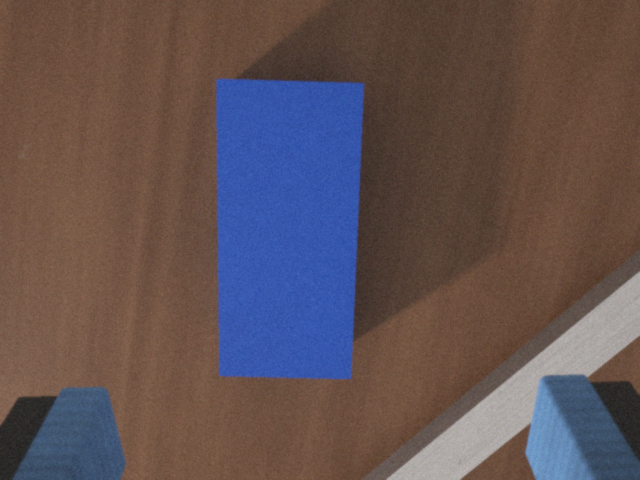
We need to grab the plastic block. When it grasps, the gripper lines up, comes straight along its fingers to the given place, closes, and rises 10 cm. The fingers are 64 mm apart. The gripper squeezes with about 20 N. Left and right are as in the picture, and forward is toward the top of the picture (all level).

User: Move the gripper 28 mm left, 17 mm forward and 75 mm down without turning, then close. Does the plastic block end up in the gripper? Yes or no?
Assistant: No
